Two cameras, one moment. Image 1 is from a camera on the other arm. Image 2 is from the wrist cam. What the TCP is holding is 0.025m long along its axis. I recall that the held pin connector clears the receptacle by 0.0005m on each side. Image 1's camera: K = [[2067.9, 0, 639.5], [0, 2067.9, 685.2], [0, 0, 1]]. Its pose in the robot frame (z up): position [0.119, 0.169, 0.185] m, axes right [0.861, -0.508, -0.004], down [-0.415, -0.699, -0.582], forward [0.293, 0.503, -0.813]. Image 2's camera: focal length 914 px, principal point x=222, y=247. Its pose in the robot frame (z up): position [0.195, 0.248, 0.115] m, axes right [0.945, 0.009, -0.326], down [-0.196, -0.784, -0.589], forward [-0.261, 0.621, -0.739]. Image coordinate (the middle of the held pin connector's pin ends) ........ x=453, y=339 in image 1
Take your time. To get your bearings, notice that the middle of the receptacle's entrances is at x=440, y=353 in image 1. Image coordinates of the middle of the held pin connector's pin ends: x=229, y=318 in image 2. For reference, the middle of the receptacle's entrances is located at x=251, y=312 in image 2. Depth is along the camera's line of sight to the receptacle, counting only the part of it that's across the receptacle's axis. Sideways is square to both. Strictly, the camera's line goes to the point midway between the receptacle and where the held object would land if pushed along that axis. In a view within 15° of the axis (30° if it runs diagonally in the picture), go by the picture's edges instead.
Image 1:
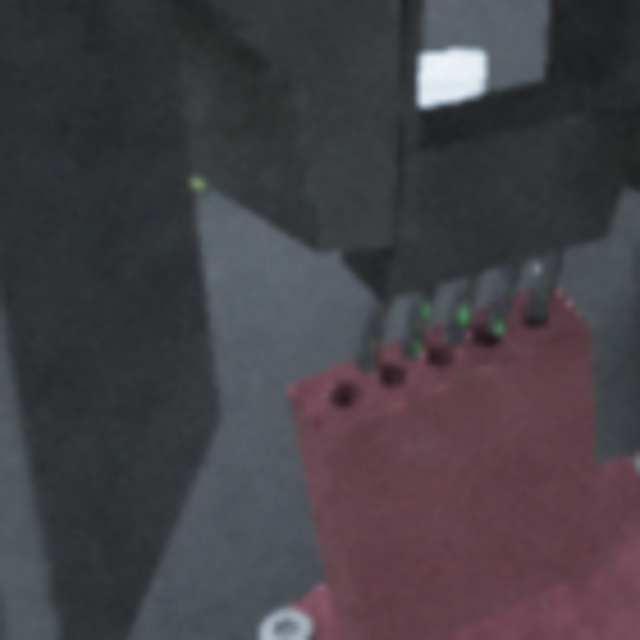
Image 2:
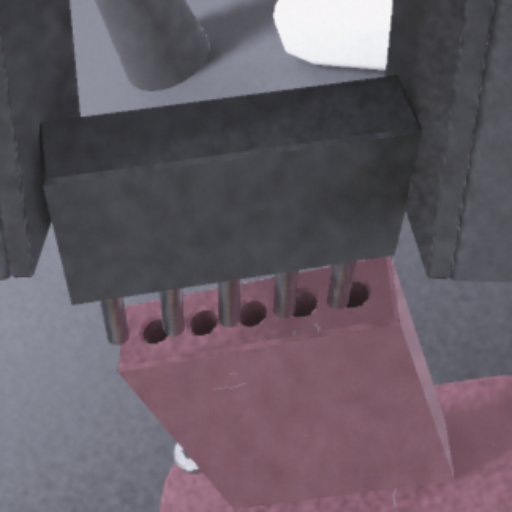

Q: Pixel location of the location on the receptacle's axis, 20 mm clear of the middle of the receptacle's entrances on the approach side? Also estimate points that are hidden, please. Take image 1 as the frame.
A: x=421, y=189
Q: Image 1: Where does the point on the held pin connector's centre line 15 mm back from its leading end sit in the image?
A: x=490, y=202
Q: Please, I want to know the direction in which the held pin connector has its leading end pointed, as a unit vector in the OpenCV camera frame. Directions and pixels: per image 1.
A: [-0.28, 0.68, 0.68]
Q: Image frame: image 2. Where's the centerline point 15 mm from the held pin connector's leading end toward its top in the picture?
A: x=229, y=212
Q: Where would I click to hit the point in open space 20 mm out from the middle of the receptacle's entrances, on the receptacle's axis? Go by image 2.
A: x=177, y=181
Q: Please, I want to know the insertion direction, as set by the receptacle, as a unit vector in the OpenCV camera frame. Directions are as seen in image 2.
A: [0.33, 0.59, 0.74]
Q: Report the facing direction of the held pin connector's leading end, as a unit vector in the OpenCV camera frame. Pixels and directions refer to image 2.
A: [0.00, 0.61, 0.79]
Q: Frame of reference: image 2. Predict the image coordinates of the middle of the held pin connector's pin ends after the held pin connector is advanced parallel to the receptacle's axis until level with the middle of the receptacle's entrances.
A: x=248, y=349
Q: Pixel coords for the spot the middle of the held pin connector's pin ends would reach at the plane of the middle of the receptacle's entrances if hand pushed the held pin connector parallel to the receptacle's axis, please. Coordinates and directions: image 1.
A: x=458, y=383
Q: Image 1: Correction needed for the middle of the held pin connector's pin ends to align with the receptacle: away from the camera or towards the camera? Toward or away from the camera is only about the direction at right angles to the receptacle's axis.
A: Away
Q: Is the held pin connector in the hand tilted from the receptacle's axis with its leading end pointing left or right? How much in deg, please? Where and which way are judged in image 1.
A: 17 degrees left
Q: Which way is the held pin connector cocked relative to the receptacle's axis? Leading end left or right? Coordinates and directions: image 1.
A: Left
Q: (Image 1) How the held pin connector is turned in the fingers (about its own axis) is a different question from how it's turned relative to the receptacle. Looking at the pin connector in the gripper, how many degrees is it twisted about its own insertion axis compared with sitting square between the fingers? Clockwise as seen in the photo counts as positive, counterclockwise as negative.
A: -11°
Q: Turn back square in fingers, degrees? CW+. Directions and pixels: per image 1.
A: +11°
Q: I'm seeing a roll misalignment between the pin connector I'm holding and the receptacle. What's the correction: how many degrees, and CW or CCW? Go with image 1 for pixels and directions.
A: 11° CW
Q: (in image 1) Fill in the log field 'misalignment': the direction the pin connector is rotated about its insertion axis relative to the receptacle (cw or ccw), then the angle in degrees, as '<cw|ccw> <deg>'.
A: ccw 11
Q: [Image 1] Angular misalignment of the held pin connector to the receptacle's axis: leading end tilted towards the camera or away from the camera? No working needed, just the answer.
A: Towards
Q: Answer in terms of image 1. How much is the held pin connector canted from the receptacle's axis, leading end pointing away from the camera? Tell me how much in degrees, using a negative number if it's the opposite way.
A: -7
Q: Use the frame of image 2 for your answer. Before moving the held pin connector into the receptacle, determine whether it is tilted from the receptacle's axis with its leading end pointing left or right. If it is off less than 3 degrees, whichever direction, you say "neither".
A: Left
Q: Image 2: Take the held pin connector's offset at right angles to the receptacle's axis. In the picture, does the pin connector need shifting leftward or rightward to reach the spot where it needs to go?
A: It needs shifting rightward.
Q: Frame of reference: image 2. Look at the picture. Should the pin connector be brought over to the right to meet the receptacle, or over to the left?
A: right
